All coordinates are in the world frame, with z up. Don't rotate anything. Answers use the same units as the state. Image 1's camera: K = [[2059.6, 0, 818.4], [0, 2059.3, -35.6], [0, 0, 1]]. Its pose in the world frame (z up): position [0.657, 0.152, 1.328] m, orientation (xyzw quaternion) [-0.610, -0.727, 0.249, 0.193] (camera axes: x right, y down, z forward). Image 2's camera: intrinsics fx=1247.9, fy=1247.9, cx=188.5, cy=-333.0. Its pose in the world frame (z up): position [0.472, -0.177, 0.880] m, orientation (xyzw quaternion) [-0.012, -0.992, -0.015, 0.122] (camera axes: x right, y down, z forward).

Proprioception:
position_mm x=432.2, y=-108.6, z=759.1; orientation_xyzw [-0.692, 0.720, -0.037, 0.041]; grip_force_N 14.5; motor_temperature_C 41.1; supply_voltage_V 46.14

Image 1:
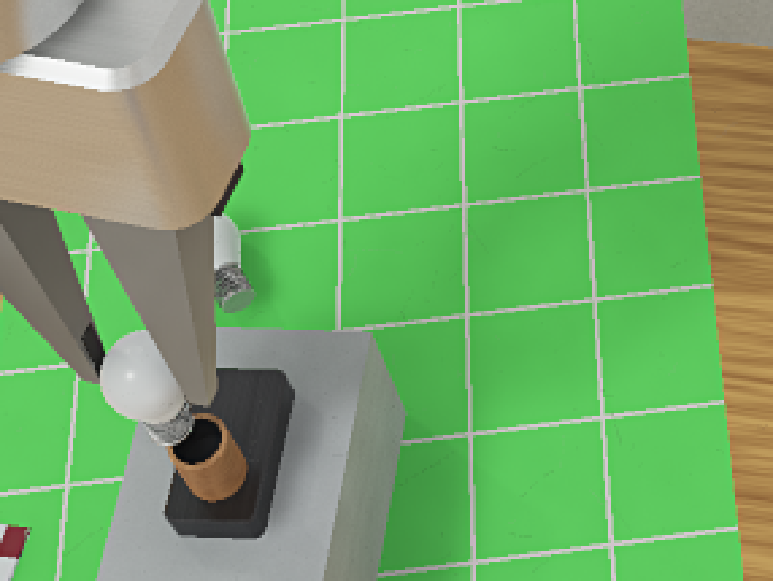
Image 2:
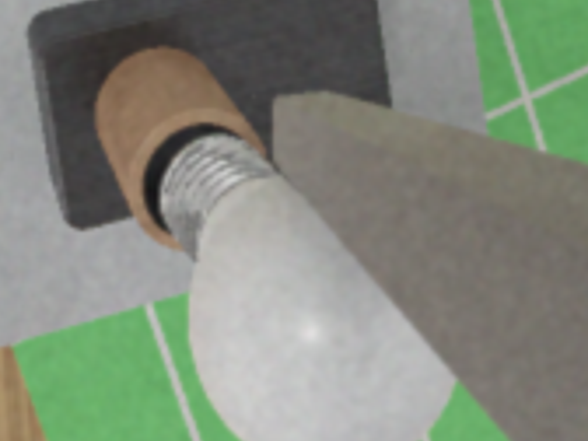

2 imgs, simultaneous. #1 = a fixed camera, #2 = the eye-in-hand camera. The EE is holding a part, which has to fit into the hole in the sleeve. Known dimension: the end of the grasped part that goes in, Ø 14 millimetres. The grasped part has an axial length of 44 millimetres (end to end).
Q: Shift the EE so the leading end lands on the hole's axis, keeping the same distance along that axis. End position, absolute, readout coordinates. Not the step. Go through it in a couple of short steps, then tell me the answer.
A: Now at x=432.2, y=-108.6, z=759.1
Move by x=-1.5, y=4.5, z=0.0
x: 432.2 - 1.5 = 430.7
y: -108.6 + 4.5 = -104.1
z: 759.1 + 0.0 = 759.1
Answer: x=430.7, y=-104.1, z=759.1
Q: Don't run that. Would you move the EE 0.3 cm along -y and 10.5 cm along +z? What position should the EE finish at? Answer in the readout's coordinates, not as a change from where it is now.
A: x=432.2, y=-111.6, z=864.1
